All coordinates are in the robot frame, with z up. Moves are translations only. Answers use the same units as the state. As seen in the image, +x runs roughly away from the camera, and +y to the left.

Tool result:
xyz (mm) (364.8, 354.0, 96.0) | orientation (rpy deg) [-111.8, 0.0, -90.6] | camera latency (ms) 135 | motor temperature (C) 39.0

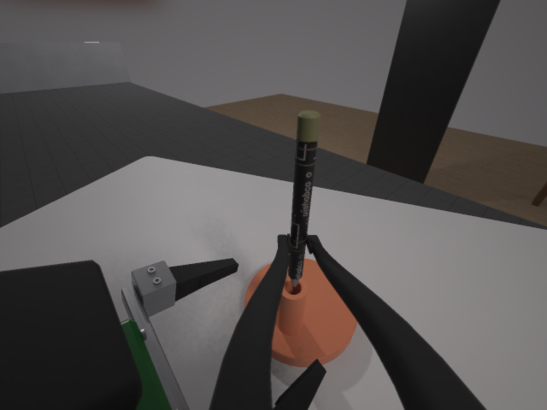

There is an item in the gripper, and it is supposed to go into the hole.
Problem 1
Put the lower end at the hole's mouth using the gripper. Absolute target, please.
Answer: (369.1, 353.9, 92.4)
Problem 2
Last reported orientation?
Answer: [-111.8, 0.0, -90.6]
